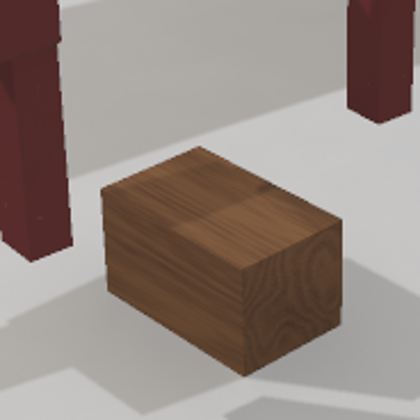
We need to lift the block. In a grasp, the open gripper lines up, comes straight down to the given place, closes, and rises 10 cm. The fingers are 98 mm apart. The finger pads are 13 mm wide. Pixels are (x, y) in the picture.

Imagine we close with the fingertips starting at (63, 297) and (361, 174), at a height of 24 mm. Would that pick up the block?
Yes.
